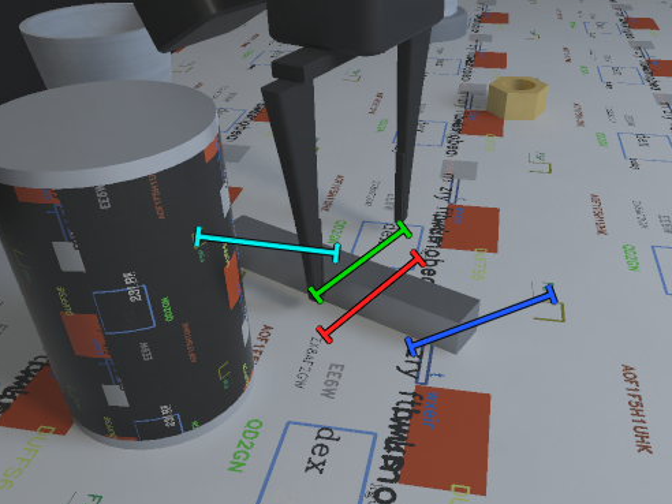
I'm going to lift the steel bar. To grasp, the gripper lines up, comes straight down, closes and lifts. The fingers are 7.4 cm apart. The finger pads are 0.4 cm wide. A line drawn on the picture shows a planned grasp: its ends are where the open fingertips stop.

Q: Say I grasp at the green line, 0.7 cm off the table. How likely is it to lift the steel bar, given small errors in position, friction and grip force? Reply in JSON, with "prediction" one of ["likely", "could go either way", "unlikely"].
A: {"prediction": "likely"}
